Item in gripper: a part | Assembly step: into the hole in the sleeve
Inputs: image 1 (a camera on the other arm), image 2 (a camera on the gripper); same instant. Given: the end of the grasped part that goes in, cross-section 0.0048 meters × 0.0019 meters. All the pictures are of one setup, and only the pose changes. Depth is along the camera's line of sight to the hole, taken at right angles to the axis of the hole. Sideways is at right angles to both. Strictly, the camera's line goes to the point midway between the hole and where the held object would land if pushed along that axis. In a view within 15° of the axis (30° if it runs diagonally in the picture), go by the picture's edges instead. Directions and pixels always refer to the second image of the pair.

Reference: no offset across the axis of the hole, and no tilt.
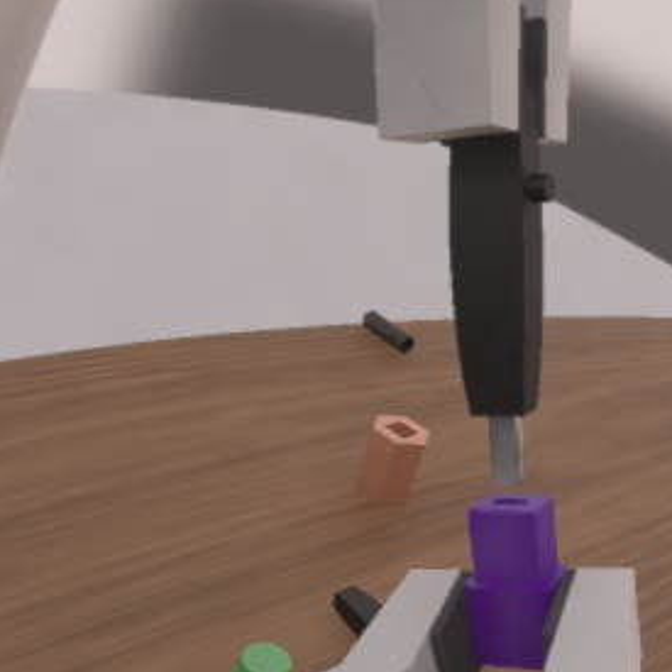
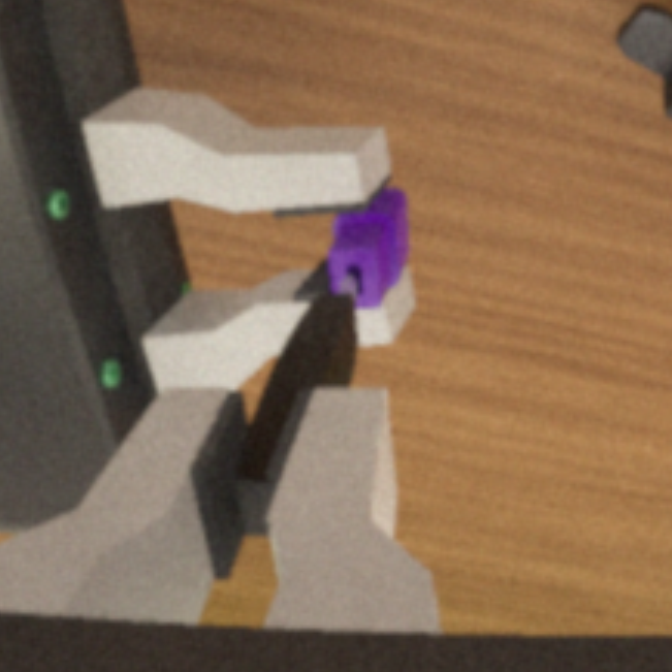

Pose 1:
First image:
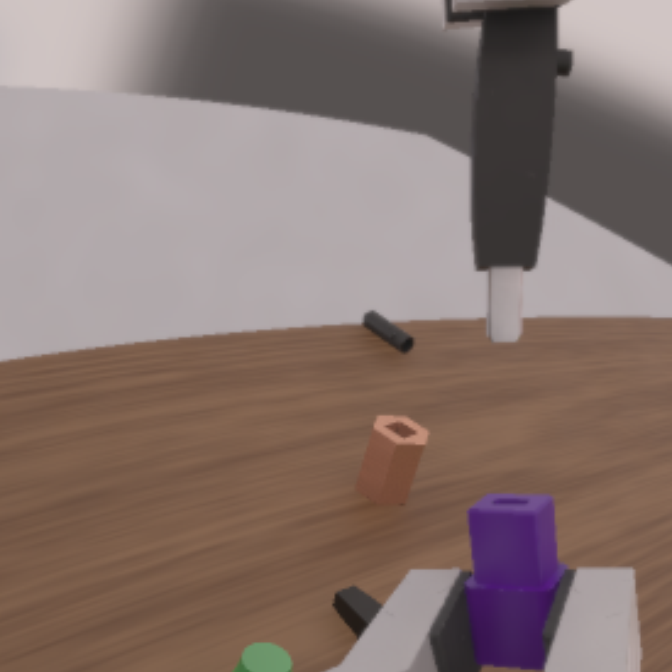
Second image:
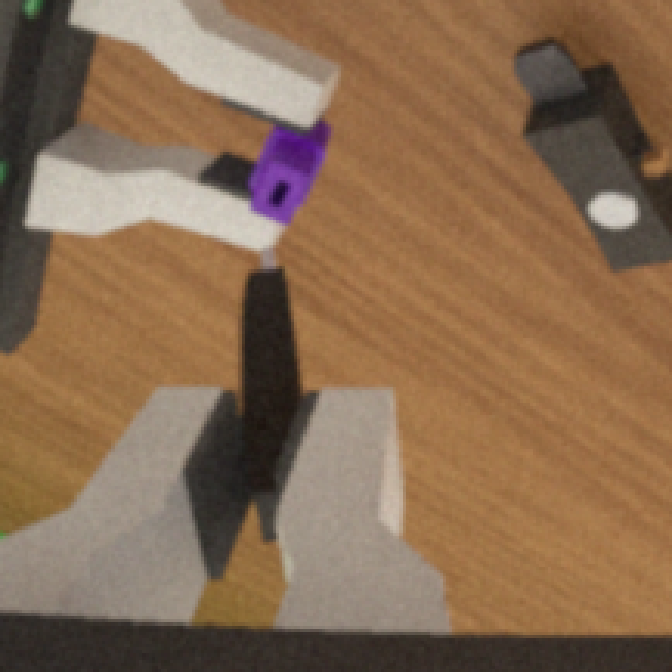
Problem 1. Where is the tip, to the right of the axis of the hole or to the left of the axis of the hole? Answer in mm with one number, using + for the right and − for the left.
+1.3

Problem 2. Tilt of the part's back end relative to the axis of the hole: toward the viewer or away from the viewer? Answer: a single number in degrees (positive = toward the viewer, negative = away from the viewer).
-1

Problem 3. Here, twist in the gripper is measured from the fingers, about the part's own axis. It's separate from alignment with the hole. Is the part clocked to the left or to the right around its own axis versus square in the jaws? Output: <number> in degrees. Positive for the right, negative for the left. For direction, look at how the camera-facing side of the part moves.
+1
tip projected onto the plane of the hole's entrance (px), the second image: (285, 197)
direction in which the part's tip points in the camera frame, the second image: [-0.25, -0.61, 0.75]

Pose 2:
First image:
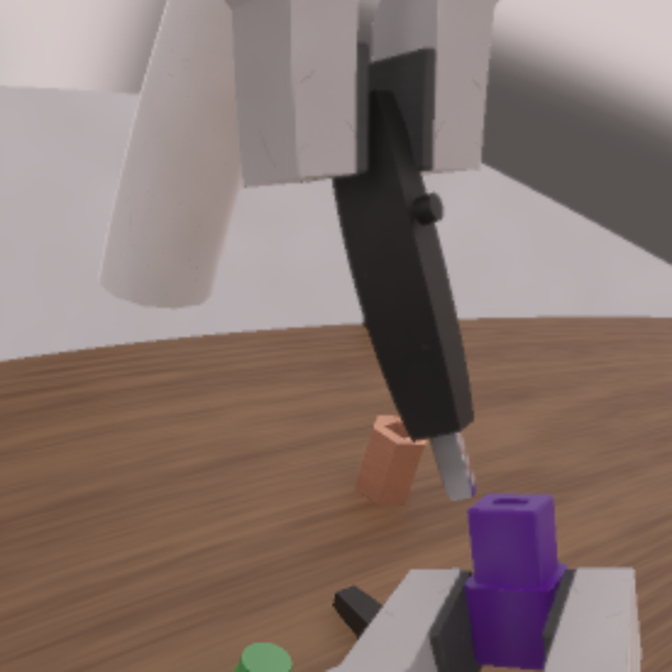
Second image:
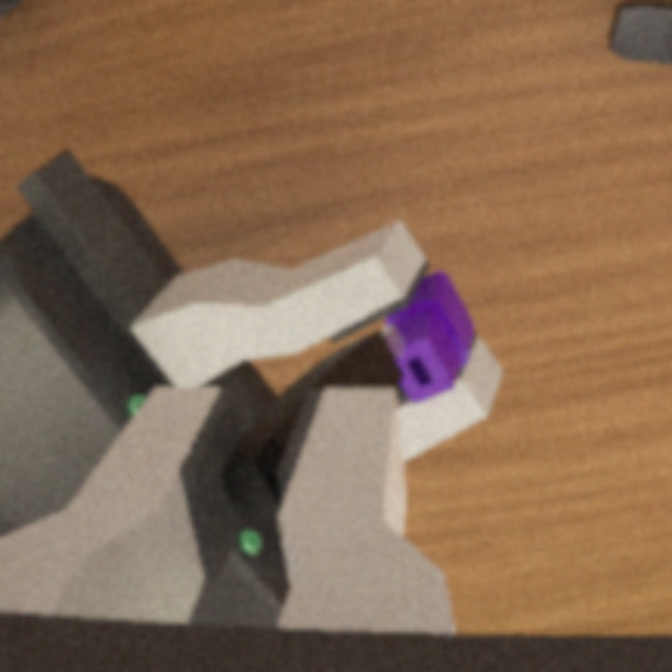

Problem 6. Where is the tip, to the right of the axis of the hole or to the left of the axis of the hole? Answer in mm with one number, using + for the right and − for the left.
-5.0

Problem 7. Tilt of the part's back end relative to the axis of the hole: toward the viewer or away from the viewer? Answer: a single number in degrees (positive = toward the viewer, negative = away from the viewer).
+5
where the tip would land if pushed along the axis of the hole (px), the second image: (397, 335)
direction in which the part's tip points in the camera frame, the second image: [0.13, -0.36, 0.92]

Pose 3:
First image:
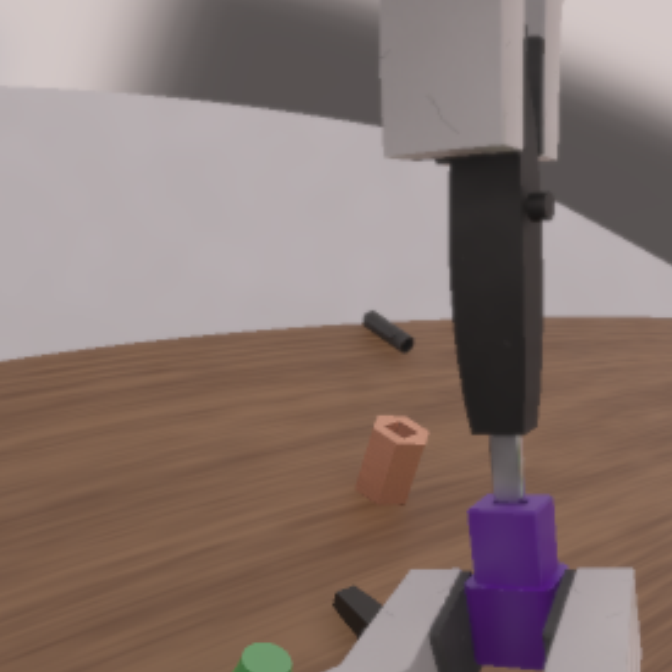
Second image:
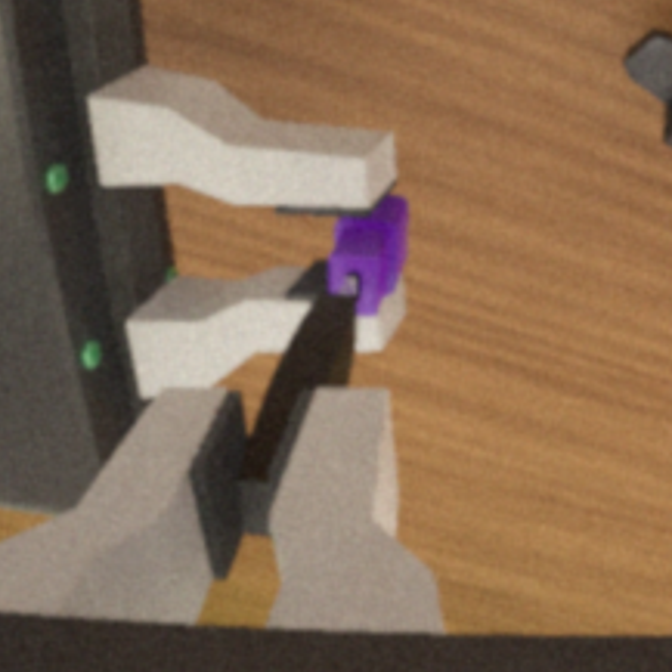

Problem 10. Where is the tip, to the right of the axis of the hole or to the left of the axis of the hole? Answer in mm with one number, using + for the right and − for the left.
-0.2

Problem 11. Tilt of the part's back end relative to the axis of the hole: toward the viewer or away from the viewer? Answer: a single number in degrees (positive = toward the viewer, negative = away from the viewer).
0

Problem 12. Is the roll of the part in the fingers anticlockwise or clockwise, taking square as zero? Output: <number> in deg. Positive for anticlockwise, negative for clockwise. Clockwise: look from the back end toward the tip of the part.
-6
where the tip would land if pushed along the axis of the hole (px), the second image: (352, 286)
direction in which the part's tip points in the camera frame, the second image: [0.00, -0.52, 0.86]
